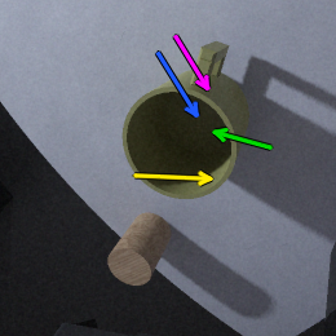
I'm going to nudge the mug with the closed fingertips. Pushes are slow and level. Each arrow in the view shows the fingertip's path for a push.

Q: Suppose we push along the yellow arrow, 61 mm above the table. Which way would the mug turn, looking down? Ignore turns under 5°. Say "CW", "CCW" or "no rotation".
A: CCW
